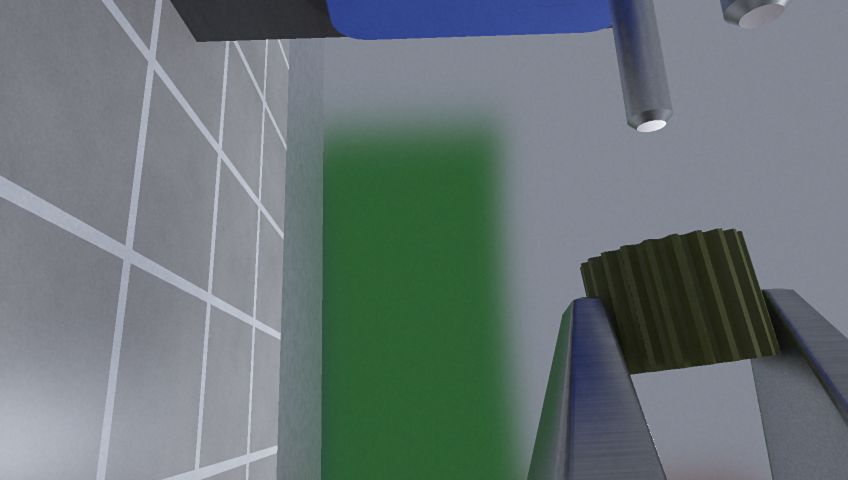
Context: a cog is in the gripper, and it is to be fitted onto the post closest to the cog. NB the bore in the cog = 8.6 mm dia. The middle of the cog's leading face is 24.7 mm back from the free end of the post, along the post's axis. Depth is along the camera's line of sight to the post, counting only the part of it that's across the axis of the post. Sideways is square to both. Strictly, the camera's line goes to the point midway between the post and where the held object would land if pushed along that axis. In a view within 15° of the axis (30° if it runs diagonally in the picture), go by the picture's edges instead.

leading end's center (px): (656, 252)
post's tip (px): (651, 126)
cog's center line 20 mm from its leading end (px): (687, 364)
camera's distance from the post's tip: 11.5 cm
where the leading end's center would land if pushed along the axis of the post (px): (636, 126)
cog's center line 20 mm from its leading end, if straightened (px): (675, 365)

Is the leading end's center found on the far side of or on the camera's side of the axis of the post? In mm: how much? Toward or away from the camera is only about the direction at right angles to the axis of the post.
camera's side, 1.3 mm

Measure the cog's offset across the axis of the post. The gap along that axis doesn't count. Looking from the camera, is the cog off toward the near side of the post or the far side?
Near side

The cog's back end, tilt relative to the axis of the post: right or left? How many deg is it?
right, 5.5°

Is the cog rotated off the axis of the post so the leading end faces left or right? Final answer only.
left
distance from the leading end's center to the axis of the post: 2.8 mm
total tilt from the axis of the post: 5.6°
